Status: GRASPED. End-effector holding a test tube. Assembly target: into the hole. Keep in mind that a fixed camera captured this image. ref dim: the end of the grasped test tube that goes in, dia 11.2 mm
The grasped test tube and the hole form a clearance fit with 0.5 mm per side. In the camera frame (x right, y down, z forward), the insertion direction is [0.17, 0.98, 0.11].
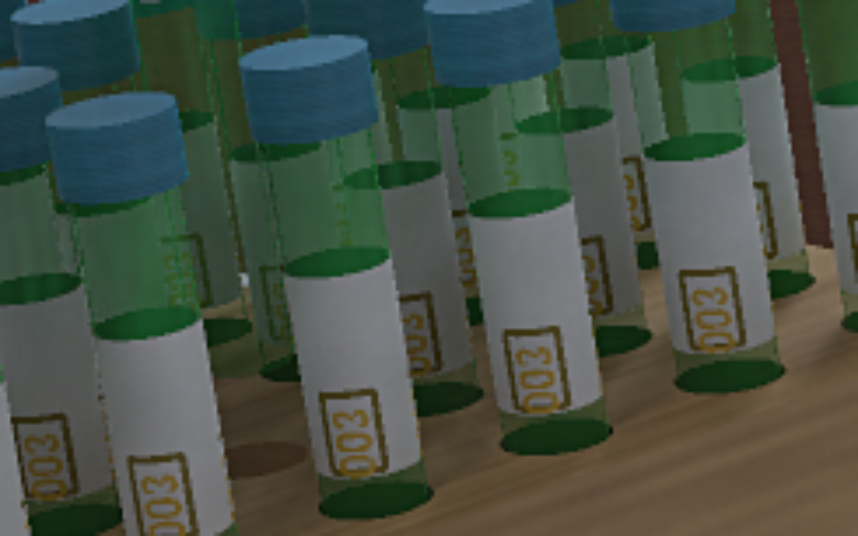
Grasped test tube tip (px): (245,363)
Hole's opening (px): (253,460)
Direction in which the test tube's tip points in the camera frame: [0.18, 0.98, 0.12]
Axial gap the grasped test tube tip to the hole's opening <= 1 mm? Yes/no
No
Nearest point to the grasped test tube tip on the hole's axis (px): (240,385)
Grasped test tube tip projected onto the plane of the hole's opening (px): (257,437)
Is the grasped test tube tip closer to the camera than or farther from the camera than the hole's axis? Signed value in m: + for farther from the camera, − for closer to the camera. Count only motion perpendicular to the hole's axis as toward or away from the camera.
0.008
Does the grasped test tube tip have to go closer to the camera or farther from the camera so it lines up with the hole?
Closer
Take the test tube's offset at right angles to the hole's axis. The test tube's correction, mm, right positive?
-1 mm
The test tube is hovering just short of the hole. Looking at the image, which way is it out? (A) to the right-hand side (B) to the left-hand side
A
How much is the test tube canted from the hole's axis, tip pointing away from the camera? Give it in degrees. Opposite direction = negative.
1
